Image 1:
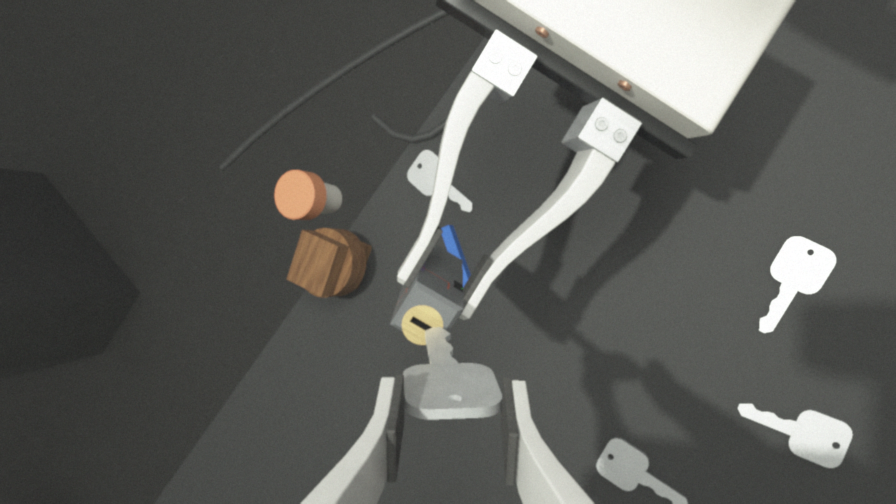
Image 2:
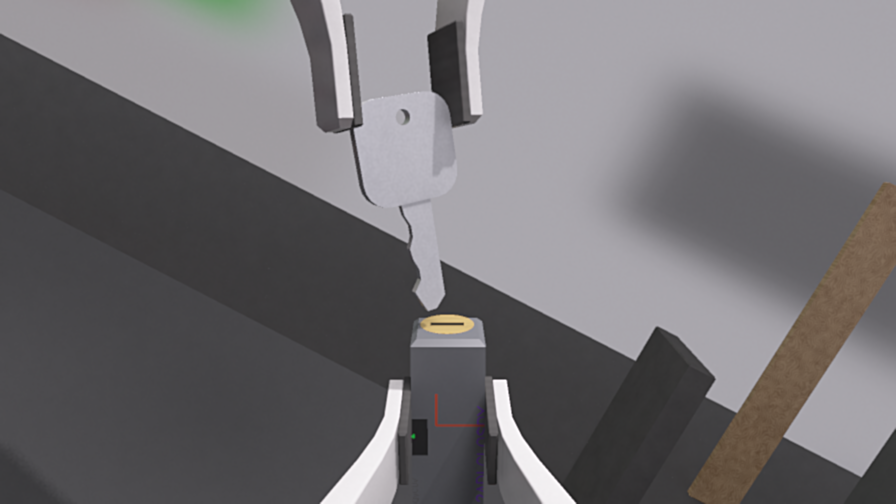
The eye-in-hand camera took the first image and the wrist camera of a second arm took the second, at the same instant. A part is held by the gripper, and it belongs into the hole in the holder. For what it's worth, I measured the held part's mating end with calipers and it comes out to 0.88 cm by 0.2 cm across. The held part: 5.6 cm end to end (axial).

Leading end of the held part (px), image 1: (436, 329)
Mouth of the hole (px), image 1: (422, 325)
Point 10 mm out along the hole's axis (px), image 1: (420, 334)
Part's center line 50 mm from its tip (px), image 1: (453, 401)
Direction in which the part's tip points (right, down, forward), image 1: [-0.11, -0.28, 0.95]
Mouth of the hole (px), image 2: (447, 324)
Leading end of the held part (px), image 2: (430, 308)
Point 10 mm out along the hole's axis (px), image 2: (447, 289)
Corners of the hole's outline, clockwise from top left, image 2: (430, 322), (463, 322), (464, 325), (430, 325)
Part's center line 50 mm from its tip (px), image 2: (400, 120)
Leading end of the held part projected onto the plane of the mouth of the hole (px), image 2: (430, 327)
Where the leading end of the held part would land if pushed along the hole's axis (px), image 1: (437, 324)

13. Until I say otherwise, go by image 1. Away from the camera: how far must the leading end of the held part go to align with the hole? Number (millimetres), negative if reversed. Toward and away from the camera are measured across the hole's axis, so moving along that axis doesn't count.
+0.9

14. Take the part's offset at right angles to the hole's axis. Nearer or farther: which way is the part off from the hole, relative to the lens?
Nearer

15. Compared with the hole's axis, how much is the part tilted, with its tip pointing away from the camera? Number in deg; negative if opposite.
-3

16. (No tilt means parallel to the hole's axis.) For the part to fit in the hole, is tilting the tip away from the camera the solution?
Yes

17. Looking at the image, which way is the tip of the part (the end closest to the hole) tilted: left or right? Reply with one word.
left

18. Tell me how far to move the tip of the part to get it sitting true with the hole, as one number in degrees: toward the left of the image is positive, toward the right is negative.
-8°

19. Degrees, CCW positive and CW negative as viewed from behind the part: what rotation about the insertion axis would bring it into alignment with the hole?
-30°

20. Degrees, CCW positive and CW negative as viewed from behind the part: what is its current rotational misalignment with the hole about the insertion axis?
30°

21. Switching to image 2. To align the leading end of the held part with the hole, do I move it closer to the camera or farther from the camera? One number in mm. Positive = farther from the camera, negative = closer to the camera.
+2.9

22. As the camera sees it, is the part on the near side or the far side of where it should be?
the near side
